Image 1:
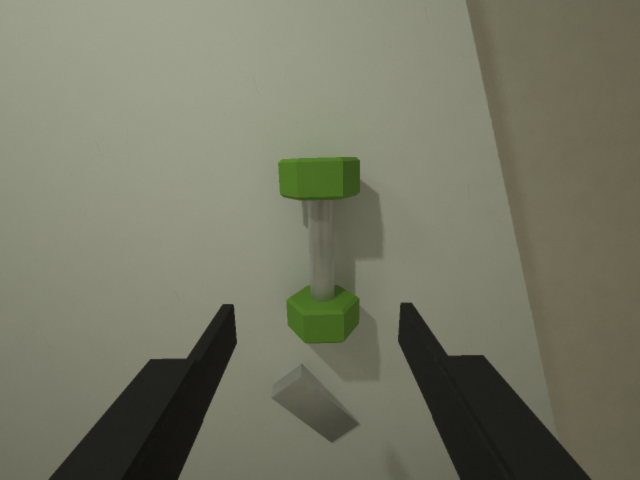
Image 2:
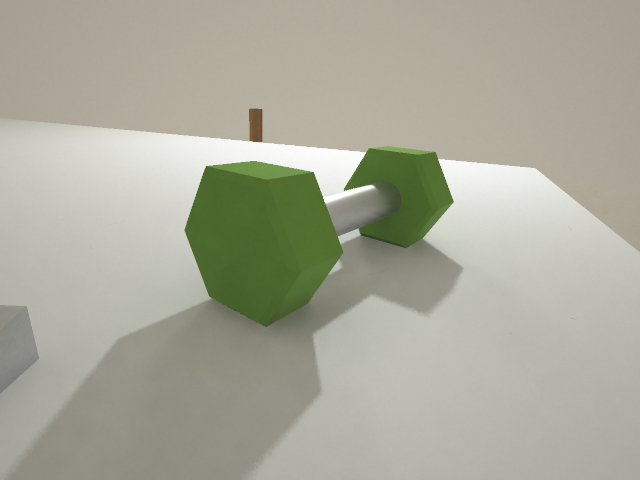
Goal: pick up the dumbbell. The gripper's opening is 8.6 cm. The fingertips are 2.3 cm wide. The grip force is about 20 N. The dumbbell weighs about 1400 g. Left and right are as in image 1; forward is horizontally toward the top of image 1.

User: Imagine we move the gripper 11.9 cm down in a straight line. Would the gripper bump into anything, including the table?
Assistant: No
